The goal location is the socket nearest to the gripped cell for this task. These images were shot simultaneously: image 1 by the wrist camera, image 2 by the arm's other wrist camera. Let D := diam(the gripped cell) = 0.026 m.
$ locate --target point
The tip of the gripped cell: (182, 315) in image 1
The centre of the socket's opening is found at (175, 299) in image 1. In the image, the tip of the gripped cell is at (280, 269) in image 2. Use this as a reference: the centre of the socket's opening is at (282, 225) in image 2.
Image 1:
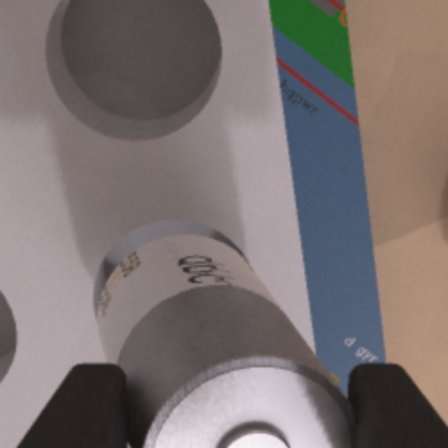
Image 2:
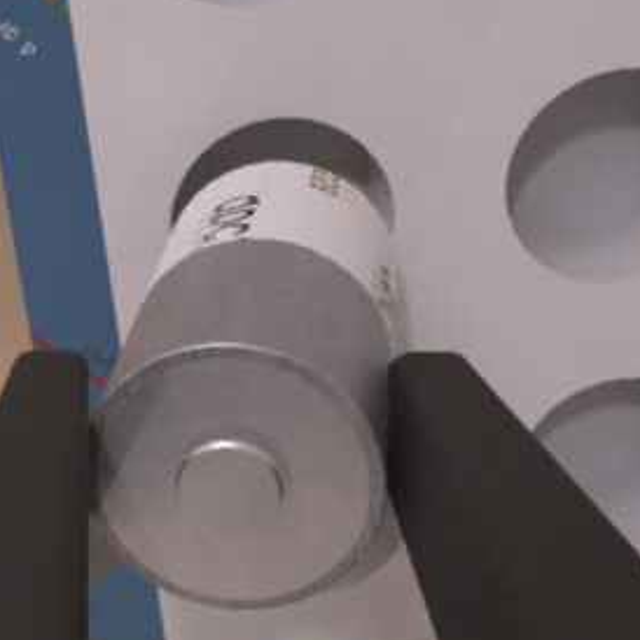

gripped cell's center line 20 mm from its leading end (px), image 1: (205, 364)
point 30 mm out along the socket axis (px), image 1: (167, 370)
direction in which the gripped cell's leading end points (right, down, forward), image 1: [-0.19, -0.30, 0.93]
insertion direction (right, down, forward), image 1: [0.00, -0.31, 0.95]
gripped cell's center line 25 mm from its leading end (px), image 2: (259, 361)
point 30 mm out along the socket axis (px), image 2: (315, 327)
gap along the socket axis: 11.0 mm
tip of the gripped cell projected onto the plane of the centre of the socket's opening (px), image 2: (269, 235)
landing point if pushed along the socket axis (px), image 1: (184, 292)
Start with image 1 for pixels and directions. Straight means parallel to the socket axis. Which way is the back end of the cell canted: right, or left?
It's canted right.
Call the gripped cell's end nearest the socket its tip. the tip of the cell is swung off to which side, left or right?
left
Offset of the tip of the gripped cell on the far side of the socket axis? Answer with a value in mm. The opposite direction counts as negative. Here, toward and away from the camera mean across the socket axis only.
-1.4
